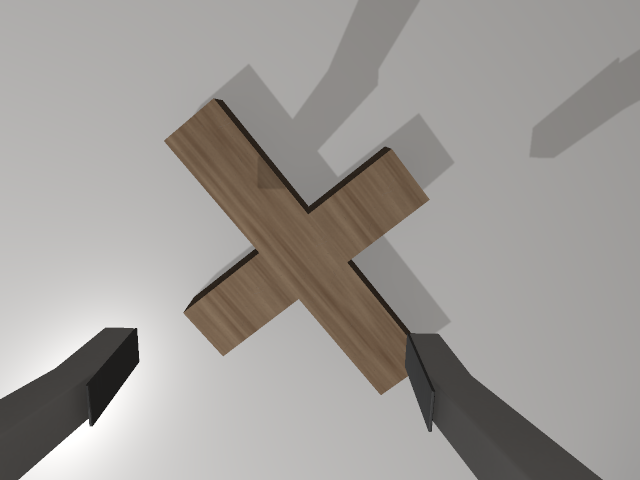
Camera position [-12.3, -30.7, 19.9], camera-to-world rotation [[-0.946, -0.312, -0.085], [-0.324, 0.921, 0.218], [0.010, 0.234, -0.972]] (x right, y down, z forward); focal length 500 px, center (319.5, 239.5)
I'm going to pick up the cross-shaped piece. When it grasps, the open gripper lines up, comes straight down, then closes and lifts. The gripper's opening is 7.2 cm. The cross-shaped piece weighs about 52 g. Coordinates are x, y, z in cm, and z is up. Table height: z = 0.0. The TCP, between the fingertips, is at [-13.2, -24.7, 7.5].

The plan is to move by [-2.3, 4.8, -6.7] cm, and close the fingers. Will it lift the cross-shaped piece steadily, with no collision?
No.
